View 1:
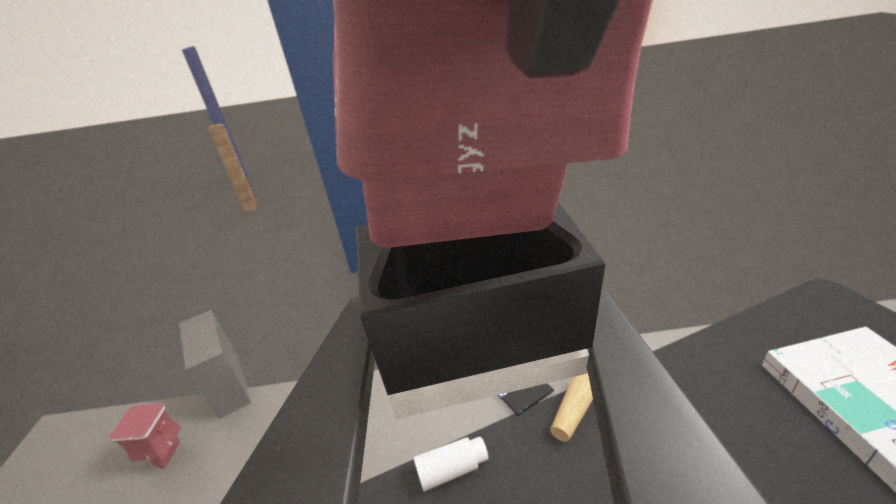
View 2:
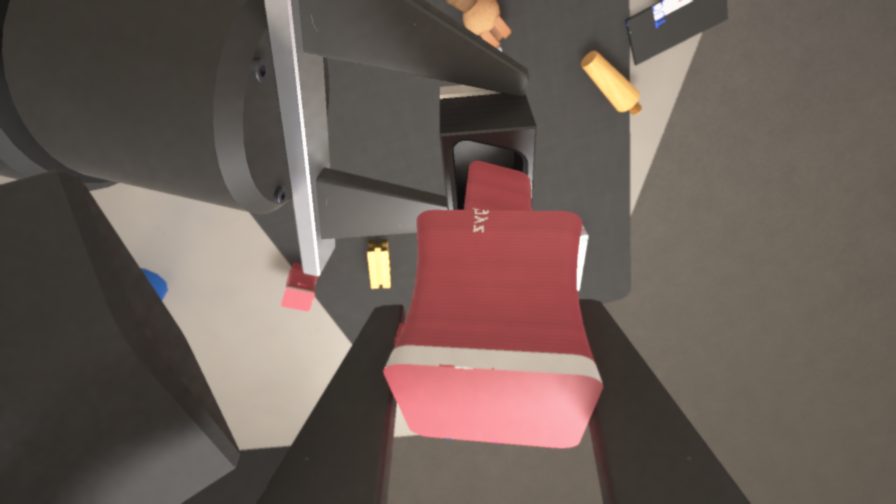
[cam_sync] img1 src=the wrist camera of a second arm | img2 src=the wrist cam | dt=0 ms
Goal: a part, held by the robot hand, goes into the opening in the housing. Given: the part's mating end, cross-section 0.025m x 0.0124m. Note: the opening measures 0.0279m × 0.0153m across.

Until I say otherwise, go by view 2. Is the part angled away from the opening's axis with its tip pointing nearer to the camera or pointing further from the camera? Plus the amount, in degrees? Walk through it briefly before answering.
If it were straight, the part would be seen about 37° from end-on
It's seen about 43° from end-on
Its tail end leans 43 - 37 = 6° further from the camera, so its tip points nearer to the camera
So: Nearer, 6°
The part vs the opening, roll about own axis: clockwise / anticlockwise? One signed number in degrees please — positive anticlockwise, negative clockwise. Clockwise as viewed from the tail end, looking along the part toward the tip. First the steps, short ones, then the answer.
Across its tip, its midline runs from [473, 203] to [527, 204]
Matched to the opening, that would run from [473, 203] to [527, 204]
So it's rolled about 0°
So: 0
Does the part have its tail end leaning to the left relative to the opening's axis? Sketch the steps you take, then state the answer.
Tip at [500, 204]
30 mm back along its center line: [494, 321]
If it were straight, that would be at [517, 309]
The difference has a component of 24.5 px to the left
At about 5.84 px/mm, that's 24.5 / 5.84 = 4.2 mm
Its tail end leans asin(4.2 / 30) = 8° that way, so its tip points to the right
So: Yes
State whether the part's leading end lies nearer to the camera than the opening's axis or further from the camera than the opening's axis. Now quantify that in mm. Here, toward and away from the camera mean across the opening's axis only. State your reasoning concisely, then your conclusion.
View 2: tip at [500, 204], opening at [489, 196]
View 1: tip at [456, 210], opening at [467, 241]
Let g be the gap along the axis, d the offset away from view 2's camera, and s the offset to the right in view 2
s ≈ 2.1 mm
In view 2 it looks 2.0 mm out along the axis: 0.58 g + 0.81 d - 0.01 s = 2.0
In view 1 it looks -1.2 mm across the axis (right is positive): 0.96 d - 0.27 s = -1.2
Solving: g = 4.4 mm, d = -0.7 mm
So: Nearer, 0.7 mm
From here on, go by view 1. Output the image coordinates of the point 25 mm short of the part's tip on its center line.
[467, 22]
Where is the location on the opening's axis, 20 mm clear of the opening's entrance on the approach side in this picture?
[454, 108]
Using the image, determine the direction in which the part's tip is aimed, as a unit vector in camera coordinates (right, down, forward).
[-0.03, 0.71, 0.71]
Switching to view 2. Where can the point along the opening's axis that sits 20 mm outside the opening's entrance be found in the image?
[497, 255]
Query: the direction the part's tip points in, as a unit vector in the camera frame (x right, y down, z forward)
[0.11, -0.76, 0.65]
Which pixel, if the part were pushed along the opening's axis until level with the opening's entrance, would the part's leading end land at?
[498, 192]
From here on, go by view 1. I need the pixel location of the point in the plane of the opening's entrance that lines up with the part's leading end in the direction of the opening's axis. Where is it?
[459, 235]
